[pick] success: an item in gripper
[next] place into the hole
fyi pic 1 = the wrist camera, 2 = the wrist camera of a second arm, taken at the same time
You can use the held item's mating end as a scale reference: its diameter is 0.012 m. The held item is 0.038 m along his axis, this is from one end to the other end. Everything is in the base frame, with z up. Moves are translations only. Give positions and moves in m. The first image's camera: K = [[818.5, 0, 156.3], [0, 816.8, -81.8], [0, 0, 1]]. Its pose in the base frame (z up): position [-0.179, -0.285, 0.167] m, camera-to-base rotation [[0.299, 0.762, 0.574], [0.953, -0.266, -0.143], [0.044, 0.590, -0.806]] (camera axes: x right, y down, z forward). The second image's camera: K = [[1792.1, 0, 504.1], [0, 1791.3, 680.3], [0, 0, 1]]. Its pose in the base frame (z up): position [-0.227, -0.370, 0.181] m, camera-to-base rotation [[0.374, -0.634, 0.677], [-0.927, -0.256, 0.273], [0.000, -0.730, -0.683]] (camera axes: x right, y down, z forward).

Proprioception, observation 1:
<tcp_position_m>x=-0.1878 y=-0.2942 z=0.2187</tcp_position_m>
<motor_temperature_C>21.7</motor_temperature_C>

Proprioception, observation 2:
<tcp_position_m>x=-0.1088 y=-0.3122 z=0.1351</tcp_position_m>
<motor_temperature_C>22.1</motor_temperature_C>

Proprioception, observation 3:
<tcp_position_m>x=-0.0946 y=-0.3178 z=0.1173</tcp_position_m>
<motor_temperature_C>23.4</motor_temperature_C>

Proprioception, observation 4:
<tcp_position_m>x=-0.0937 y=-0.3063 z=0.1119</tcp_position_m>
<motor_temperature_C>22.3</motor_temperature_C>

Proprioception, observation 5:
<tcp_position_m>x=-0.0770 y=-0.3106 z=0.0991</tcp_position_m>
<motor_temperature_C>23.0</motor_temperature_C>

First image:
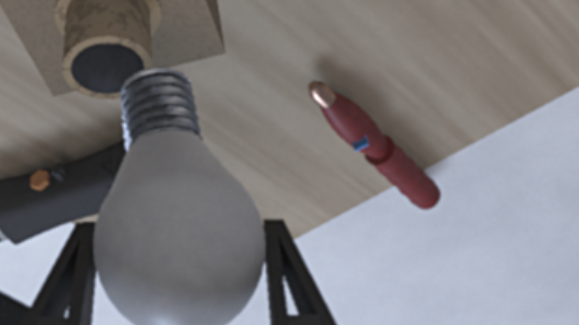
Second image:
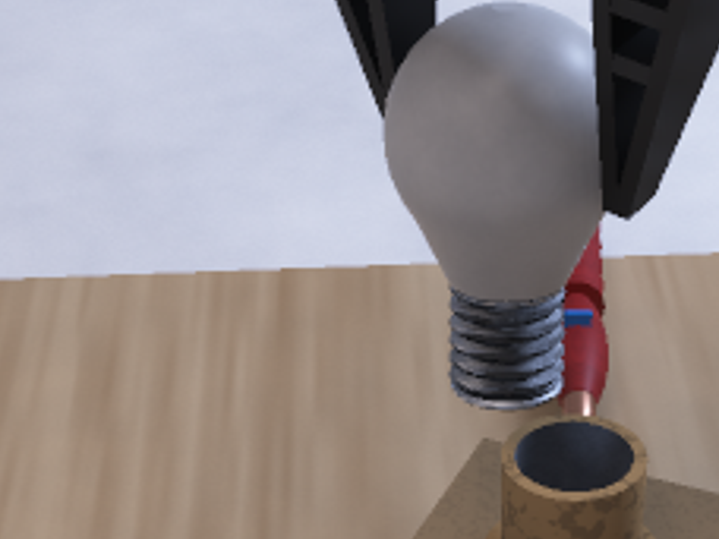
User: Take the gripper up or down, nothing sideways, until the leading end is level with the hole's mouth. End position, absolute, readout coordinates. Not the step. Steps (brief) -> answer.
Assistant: Now at x=-0.0770 y=-0.3106 z=0.0991
Move by x=0.0000 y=0.0000 z=-0.0060
x: -0.0770 + 0.0000 = -0.0770
y: -0.3106 + 0.0000 = -0.3106
z: 0.0991 - 0.0060 = 0.0931
Answer: x=-0.0770 y=-0.3106 z=0.0931
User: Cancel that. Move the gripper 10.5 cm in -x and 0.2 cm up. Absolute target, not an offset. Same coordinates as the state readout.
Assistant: x=-0.1820 y=-0.3106 z=0.1011
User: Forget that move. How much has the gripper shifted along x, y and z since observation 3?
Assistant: x=0.0176 y=0.0072 z=-0.0182
